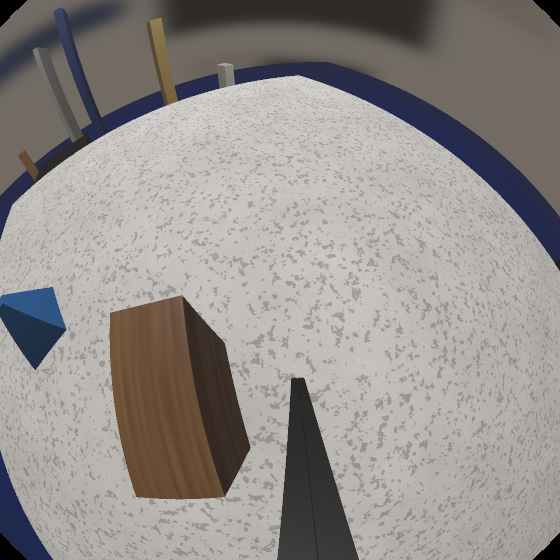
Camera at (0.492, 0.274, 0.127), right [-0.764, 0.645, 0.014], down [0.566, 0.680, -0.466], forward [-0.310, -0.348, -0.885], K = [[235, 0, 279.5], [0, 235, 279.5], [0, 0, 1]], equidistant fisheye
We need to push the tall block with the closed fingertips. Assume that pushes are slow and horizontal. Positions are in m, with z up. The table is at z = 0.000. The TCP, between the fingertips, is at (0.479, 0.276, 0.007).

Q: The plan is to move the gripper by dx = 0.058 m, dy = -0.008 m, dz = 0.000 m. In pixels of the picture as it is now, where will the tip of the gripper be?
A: (198, 434)

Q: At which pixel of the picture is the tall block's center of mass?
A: (190, 400)

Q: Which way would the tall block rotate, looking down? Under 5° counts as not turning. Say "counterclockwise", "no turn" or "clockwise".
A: clockwise
